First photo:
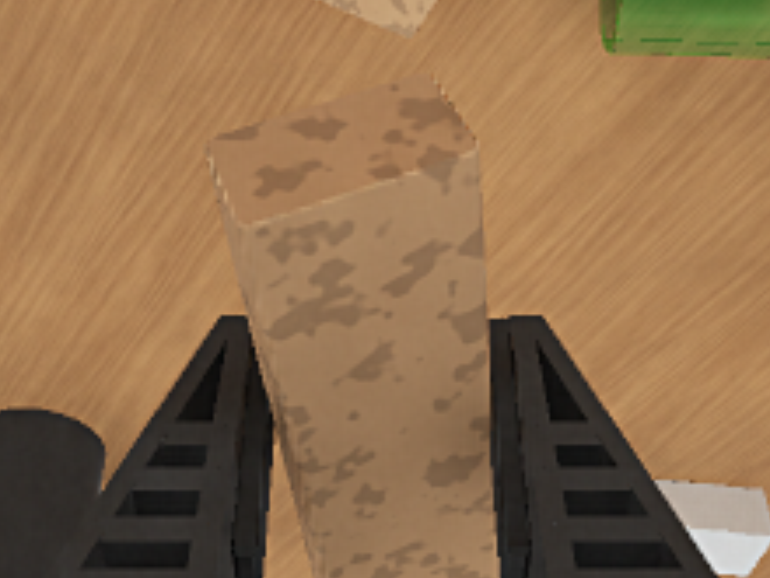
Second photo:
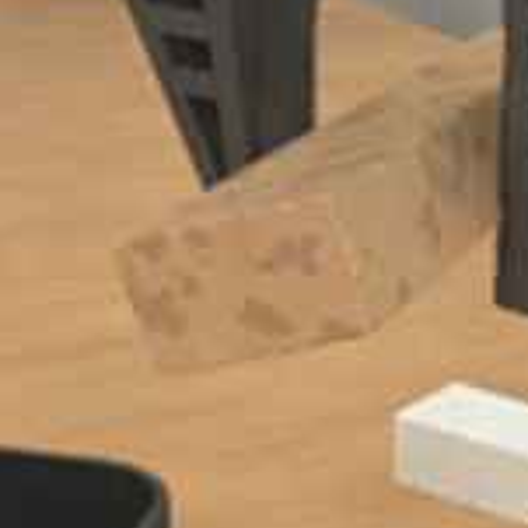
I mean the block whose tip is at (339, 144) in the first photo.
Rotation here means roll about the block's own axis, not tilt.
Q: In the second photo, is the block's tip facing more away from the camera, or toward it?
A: Toward
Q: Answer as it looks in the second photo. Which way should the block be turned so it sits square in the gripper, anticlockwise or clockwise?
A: Clockwise
